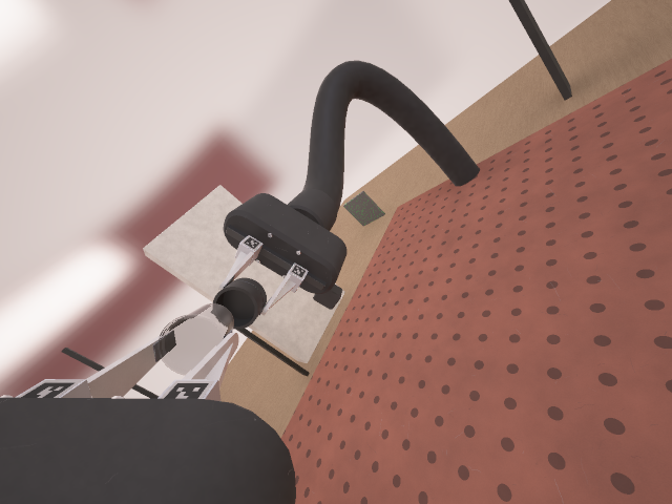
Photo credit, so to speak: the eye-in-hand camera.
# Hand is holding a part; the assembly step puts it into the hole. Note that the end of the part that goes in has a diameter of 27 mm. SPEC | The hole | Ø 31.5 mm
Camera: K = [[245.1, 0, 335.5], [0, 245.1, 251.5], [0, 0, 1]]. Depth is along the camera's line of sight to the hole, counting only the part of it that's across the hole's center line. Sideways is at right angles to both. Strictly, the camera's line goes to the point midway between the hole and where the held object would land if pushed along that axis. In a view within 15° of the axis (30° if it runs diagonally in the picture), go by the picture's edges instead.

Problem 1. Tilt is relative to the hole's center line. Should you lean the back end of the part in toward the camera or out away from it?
away
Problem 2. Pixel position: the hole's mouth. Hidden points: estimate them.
(235, 308)
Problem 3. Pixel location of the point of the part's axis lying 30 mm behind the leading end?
(193, 345)
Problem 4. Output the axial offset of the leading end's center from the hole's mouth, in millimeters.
31.8 mm
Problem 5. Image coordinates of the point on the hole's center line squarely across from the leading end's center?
(214, 328)
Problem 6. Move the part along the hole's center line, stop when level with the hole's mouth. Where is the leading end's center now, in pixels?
(233, 303)
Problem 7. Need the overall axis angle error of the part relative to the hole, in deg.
10.0°
